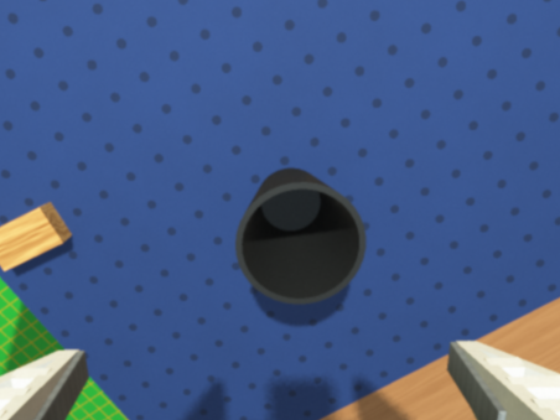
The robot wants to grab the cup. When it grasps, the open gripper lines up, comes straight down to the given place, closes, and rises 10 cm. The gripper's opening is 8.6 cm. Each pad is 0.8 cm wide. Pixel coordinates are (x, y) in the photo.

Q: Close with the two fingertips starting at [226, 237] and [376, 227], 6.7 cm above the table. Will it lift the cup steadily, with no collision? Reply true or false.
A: true
